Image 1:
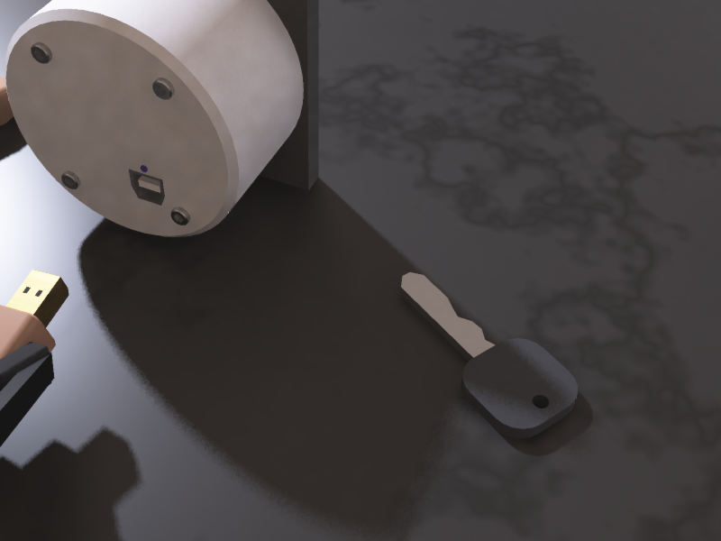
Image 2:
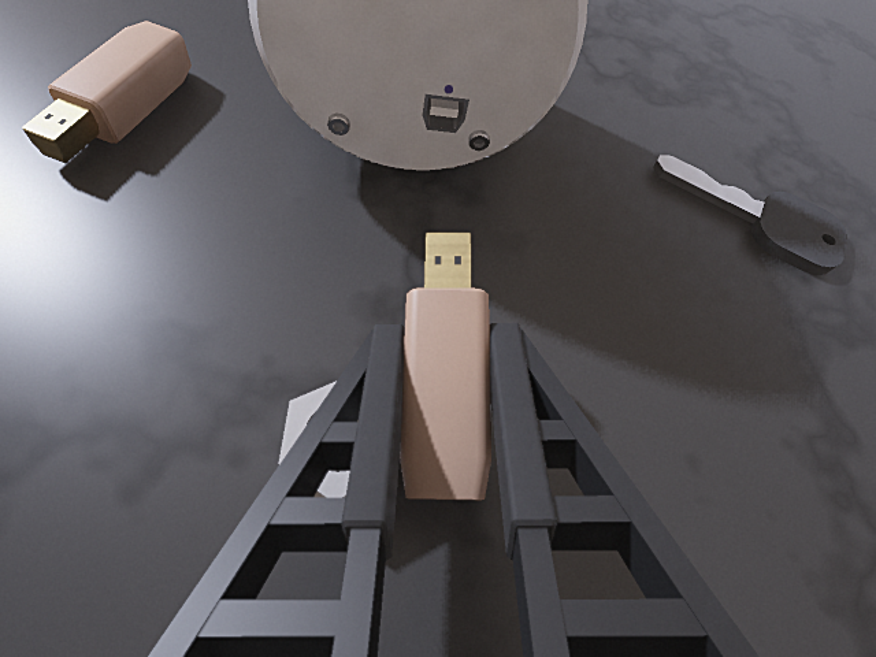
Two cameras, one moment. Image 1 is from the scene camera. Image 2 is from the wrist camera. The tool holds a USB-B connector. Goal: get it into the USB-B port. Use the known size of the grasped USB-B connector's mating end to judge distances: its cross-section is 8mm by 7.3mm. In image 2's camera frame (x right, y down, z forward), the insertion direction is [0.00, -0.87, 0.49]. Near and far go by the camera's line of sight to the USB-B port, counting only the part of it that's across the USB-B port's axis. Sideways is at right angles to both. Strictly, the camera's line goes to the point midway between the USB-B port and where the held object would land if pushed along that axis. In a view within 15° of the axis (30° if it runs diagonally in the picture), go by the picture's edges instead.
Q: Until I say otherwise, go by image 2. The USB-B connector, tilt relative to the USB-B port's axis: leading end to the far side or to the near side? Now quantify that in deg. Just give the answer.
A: Near side, 10°
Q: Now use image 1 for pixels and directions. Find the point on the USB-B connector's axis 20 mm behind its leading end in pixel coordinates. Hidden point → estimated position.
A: [3, 351]
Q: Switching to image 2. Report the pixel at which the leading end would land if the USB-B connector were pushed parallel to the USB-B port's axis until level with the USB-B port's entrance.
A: [446, 104]
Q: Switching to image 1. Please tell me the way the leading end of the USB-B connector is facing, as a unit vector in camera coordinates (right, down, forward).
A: [0.39, -0.76, 0.52]
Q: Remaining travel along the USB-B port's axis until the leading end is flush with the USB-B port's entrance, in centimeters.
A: 4.00 cm
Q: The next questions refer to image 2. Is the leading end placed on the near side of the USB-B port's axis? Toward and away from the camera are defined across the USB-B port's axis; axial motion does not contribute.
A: Yes
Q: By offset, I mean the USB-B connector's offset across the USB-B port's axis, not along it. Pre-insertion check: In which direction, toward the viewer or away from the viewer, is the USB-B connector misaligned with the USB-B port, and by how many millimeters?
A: Toward the viewer, 2.7 mm
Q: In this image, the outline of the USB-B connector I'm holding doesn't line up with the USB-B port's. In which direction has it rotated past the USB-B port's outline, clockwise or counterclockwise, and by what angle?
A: Counterclockwise, 9°.
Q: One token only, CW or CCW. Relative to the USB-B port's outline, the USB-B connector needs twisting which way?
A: CW
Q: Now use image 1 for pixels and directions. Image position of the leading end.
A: [53, 282]
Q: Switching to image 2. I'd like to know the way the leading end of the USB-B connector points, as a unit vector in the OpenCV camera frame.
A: [0.02, -0.94, 0.33]
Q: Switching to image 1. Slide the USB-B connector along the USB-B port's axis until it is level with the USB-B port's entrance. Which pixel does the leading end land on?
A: [146, 180]
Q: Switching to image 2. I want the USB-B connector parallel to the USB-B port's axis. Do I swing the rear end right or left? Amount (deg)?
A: Right, 1°
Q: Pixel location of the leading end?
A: [448, 242]
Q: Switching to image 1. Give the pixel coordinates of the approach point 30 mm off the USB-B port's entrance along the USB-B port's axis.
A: [80, 262]
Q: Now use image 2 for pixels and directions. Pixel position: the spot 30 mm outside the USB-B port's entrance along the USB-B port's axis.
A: [445, 212]
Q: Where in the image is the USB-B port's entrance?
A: [444, 114]
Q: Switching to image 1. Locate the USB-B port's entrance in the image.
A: [147, 188]
